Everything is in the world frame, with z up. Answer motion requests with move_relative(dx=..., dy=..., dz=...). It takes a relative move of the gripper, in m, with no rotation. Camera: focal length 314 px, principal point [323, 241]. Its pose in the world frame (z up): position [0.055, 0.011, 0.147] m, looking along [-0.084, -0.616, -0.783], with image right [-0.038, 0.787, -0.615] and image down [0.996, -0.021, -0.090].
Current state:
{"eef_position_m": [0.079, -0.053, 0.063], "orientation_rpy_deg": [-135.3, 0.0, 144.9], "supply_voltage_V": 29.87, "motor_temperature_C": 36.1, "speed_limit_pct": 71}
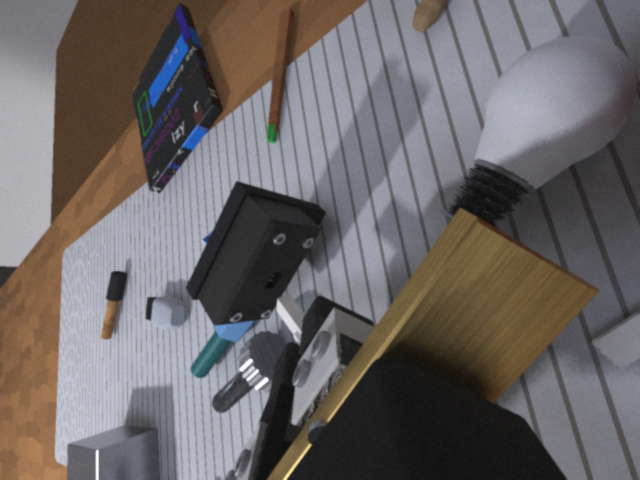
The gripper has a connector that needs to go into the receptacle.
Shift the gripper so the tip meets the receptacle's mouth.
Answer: move_relative(dx=-0.007, dy=-0.006, dz=-0.001)
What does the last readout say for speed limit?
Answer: 71%
